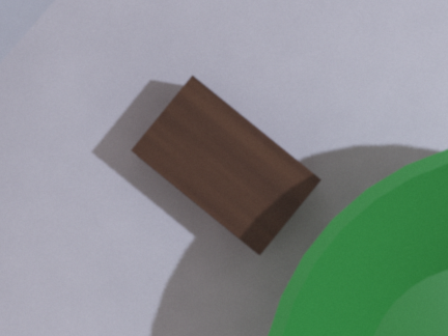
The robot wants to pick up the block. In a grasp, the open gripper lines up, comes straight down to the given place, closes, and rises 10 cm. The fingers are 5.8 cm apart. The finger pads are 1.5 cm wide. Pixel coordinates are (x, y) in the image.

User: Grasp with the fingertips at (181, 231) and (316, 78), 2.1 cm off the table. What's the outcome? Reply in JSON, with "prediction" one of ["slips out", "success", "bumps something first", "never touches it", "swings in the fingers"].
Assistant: {"prediction": "never touches it"}
